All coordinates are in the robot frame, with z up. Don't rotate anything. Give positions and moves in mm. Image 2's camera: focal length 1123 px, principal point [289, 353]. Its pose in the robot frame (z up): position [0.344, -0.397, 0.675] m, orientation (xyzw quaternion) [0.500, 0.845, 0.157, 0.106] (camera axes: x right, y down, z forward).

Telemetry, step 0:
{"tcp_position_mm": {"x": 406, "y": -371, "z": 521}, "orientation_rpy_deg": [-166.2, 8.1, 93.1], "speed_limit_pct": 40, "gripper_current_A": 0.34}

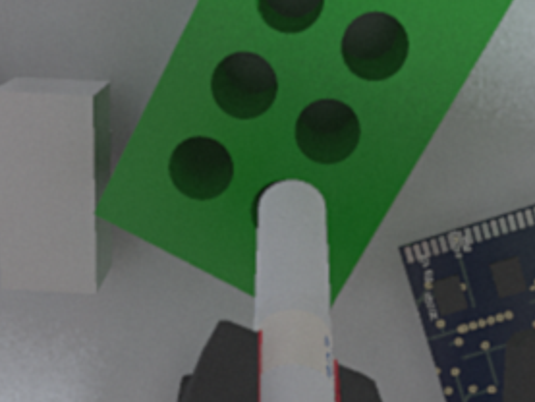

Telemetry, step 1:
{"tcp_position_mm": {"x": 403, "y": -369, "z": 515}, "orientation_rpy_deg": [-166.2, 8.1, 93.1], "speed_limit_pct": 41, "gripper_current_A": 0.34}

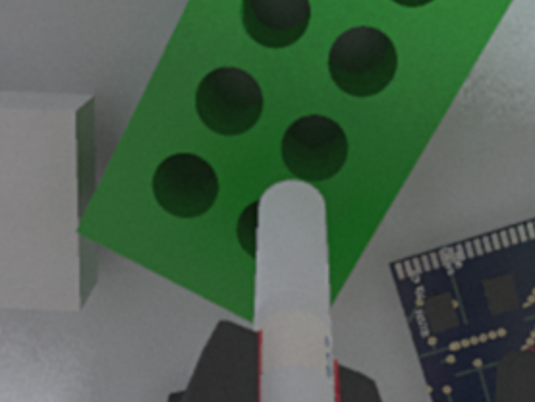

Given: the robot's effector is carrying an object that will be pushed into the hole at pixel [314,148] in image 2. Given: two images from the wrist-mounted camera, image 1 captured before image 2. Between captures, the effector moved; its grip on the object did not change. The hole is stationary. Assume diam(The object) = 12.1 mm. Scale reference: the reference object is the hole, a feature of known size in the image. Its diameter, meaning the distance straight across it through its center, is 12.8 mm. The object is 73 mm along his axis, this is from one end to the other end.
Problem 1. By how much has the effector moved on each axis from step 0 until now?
{"x": -3, "y": 2, "z": -6}
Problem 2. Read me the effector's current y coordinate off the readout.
-369 mm
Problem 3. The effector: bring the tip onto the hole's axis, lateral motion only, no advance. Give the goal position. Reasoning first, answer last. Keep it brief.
Now at {"x": 403, "y": -369, "z": 515}
Move by {"x": -10, "y": -1, "z": 0}
x: 403 - 10 = 393
y: -369 - 1 = -370
z: 515 + 0 = 515
So: {"x": 393, "y": -370, "z": 515}
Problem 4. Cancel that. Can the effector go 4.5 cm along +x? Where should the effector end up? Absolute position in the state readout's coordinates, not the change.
{"x": 448, "y": -369, "z": 515}
